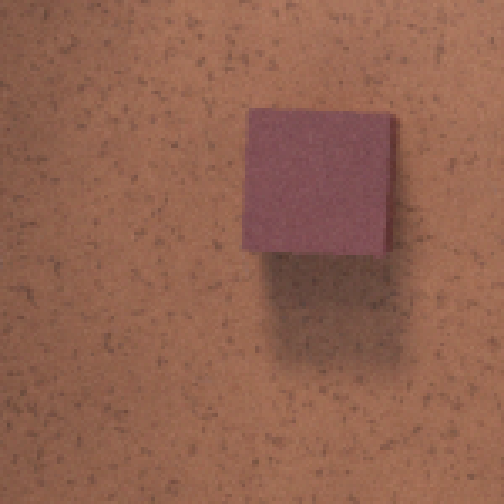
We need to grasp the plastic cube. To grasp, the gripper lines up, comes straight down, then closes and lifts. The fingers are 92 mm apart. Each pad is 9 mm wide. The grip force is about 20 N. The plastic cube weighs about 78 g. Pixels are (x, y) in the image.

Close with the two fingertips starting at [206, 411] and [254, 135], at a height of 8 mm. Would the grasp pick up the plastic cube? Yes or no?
No
